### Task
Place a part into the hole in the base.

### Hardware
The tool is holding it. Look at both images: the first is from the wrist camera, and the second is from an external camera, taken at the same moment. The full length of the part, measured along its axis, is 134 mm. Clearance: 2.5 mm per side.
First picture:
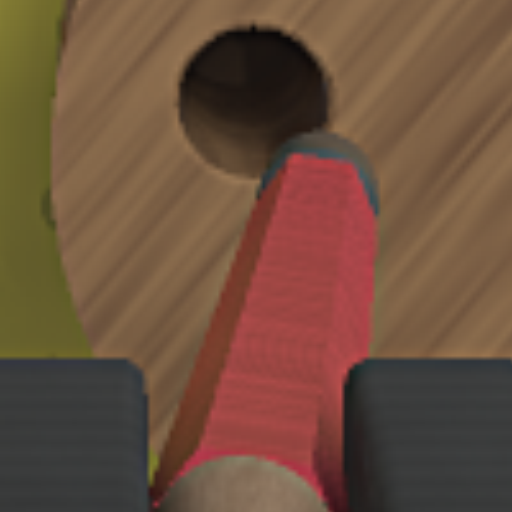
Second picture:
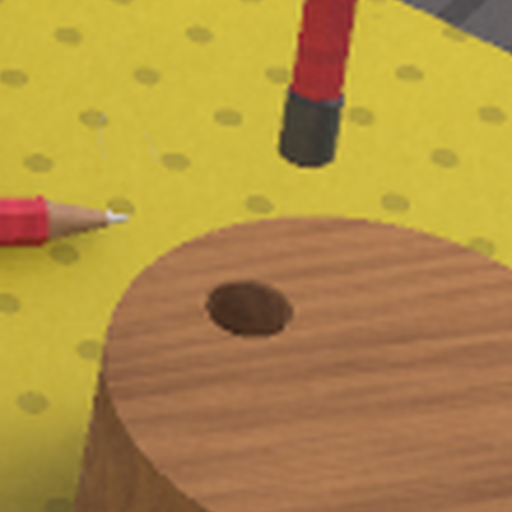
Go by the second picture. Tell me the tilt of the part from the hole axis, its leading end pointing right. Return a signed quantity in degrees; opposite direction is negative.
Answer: 3
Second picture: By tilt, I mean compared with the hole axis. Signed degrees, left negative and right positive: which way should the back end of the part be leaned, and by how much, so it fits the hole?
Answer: +3°
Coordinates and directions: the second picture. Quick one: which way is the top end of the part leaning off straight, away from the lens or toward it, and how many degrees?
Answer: Away from the lens, 9°
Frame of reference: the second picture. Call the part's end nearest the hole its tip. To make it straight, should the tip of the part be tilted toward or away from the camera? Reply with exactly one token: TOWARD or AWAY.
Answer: AWAY
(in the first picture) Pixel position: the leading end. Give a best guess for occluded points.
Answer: (320,189)
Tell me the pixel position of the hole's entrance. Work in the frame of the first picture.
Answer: (253,104)
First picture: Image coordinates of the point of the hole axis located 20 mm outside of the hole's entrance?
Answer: (264,157)
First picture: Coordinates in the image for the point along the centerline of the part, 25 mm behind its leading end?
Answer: (311,234)
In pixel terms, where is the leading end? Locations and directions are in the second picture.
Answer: (305,157)
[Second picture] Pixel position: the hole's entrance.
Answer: (247,307)
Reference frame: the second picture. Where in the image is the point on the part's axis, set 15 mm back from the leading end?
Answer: (317,80)
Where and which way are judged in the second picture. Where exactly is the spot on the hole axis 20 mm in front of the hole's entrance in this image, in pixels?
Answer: (266,221)
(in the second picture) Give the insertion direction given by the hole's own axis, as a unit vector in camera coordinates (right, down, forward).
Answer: [-0.09, 0.78, 0.62]
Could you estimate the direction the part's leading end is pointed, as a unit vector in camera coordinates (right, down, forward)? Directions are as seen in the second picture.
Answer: [-0.08, 0.87, 0.49]
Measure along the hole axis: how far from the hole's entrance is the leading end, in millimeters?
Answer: 35.6 mm
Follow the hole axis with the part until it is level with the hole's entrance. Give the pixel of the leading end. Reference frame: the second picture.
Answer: (271,313)
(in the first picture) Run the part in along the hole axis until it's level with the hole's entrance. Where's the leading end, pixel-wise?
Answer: (294,90)
